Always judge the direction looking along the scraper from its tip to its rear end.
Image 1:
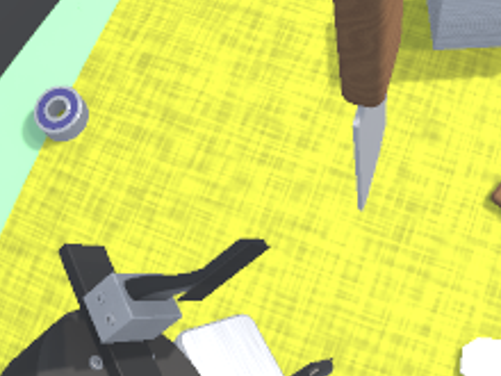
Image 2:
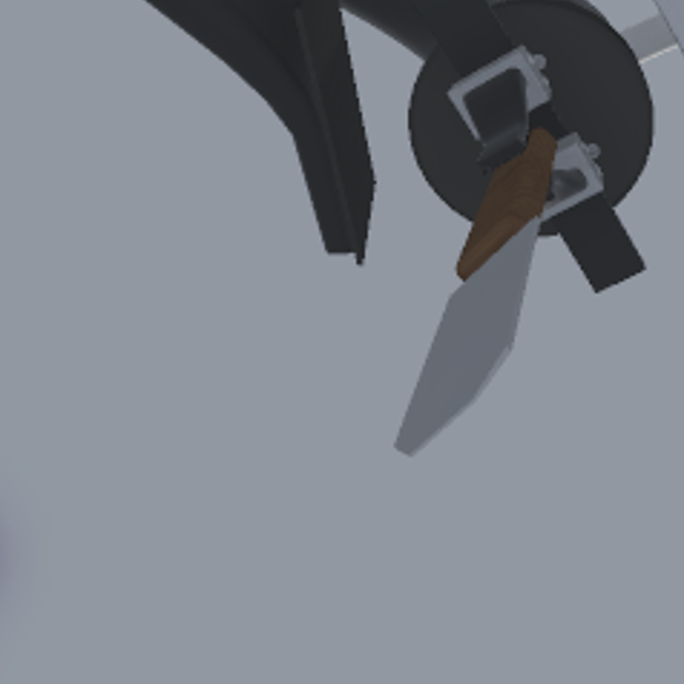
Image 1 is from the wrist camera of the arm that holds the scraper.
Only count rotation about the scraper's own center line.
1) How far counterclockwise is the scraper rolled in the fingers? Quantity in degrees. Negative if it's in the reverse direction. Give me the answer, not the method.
14.6
